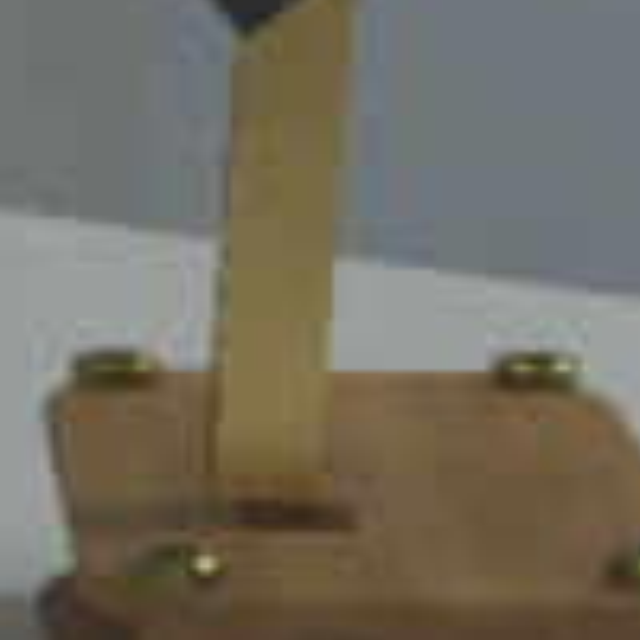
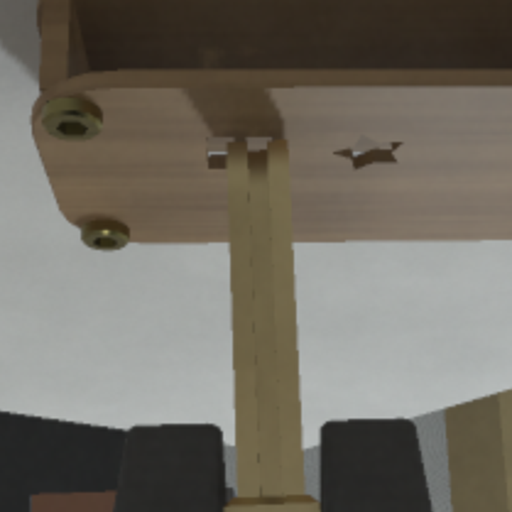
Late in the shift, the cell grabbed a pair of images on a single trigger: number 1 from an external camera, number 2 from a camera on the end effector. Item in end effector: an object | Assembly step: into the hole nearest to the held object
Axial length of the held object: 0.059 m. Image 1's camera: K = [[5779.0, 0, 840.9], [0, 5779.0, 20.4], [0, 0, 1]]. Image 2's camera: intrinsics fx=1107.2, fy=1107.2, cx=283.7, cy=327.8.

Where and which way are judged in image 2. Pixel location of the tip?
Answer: (257, 154)

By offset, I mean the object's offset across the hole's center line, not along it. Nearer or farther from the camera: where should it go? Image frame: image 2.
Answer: farther

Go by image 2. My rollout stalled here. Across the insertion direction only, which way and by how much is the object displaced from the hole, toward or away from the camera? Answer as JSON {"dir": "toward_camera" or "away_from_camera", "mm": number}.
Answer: {"dir": "toward_camera", "mm": 2.4}

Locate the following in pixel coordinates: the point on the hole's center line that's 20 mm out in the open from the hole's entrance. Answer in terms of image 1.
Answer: (306, 225)

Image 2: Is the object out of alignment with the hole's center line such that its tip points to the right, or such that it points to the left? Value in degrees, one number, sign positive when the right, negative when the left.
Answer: -1

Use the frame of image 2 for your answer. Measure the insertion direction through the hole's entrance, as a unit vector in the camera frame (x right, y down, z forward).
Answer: [-0.03, -0.95, 0.32]

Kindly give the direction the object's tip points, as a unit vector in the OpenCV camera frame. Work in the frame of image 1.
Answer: [-0.08, 0.99, 0.12]

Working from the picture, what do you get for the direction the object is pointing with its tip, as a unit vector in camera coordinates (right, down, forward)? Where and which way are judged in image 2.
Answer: [-0.04, -0.96, 0.28]

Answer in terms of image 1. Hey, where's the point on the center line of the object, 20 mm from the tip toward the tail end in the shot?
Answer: (280, 197)

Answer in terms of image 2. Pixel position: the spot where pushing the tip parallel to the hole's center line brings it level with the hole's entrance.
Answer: (257, 143)

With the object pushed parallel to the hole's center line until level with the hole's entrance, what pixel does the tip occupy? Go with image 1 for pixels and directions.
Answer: (258, 509)

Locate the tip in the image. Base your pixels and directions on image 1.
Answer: (259, 489)

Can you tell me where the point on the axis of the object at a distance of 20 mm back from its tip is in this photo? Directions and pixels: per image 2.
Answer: (264, 317)

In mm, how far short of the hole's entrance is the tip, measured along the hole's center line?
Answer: 1.4 mm

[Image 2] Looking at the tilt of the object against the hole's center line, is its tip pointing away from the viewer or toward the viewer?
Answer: Toward

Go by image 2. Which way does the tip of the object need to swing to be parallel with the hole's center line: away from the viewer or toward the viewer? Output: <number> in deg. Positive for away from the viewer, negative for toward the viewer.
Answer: +2

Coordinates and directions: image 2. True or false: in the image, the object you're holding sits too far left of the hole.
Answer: False

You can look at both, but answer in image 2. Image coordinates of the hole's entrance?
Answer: (240, 153)

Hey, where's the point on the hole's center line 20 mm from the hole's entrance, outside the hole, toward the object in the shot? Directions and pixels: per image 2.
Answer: (242, 311)

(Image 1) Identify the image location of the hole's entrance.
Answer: (297, 516)
